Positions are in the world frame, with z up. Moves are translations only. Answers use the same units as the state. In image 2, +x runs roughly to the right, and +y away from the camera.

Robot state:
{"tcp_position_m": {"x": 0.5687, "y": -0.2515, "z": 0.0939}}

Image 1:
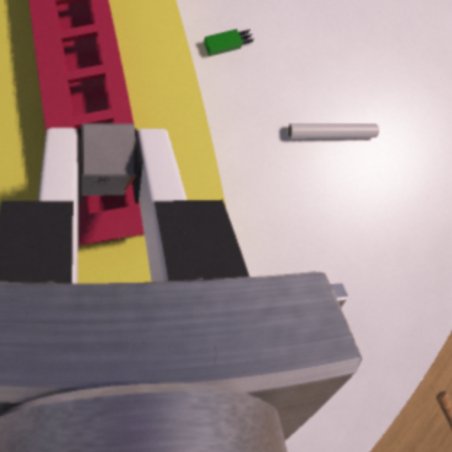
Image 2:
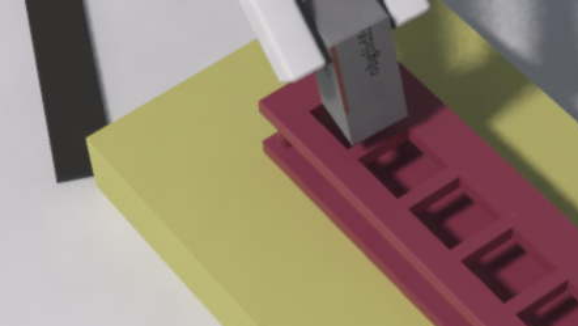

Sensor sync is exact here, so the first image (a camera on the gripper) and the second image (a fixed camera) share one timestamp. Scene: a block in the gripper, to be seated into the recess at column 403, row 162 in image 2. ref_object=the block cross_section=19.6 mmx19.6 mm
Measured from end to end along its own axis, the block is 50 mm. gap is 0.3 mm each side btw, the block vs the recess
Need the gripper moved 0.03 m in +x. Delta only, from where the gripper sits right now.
{"x": 0.0300, "y": 0.0000, "z": 0.0000}
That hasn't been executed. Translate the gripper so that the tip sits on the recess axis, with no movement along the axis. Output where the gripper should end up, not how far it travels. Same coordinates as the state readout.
{"x": 0.5786, "y": -0.2675, "z": 0.0939}
